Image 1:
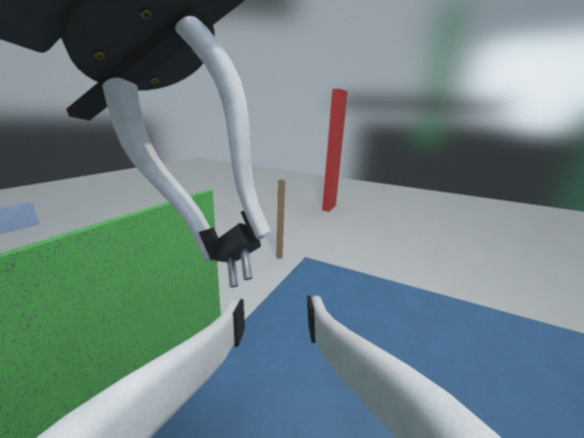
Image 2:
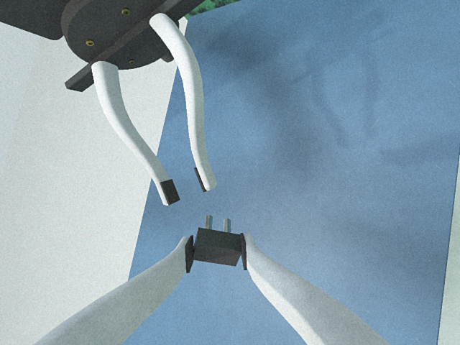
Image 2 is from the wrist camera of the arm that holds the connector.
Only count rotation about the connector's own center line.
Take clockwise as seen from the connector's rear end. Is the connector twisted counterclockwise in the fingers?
no
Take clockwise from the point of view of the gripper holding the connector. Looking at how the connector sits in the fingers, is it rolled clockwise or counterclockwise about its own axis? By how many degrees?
16 degrees clockwise
